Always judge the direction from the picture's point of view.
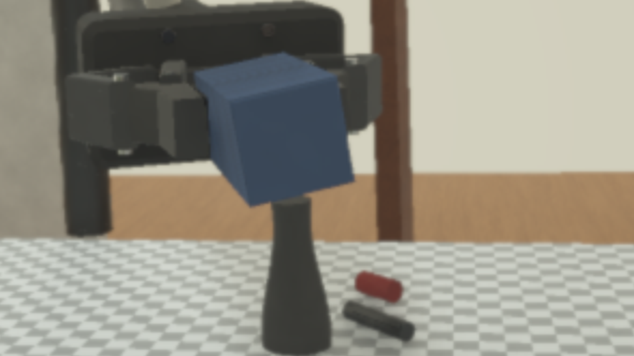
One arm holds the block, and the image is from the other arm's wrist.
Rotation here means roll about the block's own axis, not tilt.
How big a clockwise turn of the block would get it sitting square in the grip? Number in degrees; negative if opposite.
+9

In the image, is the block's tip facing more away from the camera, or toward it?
toward
